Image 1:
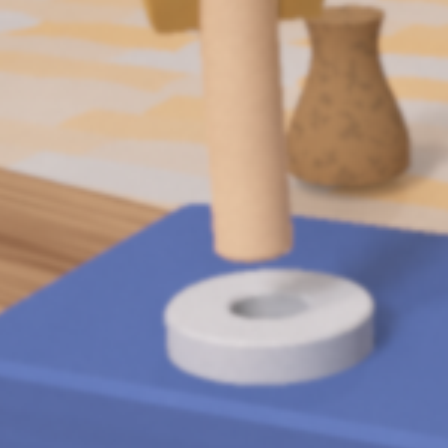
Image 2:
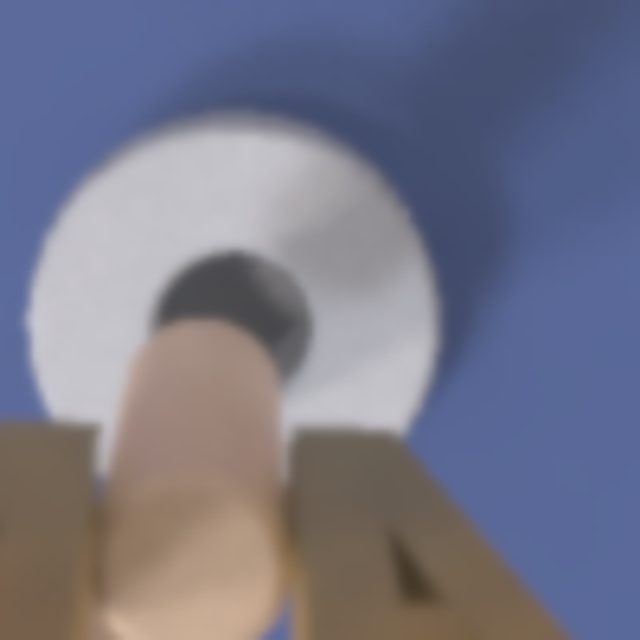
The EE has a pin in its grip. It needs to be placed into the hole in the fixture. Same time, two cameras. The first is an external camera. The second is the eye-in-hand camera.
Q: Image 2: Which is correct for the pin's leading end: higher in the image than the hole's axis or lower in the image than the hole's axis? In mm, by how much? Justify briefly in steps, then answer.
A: Tip at [201, 393], hole at [234, 329]
Gap along the axis ≈ 6.8 mm
Pushed straight in, it lands at [201, 362]
Its miss has a component of 32.3 px toward the bottom of the picture
Scale that way ≈ 17.84 px/mm
Offset = 32.3 / 17.84 = 1.8 mm
Answer: Lower, 1.8 mm
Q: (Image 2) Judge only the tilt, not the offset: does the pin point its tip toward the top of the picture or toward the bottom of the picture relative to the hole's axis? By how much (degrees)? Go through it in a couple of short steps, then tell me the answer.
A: Tip at [201, 393]
30 mm back along its center line: [192, 544]
If it were straight, that would be at [201, 578]
The difference has a component of 33.6 px toward the top of the picture
At about 22.73 px/mm, that's 33.6 / 22.73 = 1.5 mm
Its back end leans asin(1.5 / 30) = 3° that way, so its tip points toward the bottom of the picture
Answer: Down, 3 deg
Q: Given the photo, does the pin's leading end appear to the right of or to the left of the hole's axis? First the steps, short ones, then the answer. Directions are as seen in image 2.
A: Tip at [201, 393], hole at [234, 329]
Gap along the axis ≈ 6.8 mm
Pushed straight in, it lands at [201, 362]
Its miss has a component of 32.4 px to the left
Scale that way ≈ 18.36 px/mm
Offset = 32.4 / 18.36 = 1.8 mm
Answer: Left
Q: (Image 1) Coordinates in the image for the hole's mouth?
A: [269, 304]
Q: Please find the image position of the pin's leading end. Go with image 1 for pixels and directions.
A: [254, 252]
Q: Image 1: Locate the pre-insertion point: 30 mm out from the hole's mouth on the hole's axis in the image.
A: [257, 30]
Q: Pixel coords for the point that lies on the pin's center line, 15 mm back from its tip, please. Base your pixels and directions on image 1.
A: [244, 113]
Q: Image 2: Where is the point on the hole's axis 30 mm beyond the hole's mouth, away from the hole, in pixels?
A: [241, 489]
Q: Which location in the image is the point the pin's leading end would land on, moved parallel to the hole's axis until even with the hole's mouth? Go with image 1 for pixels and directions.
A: [257, 312]
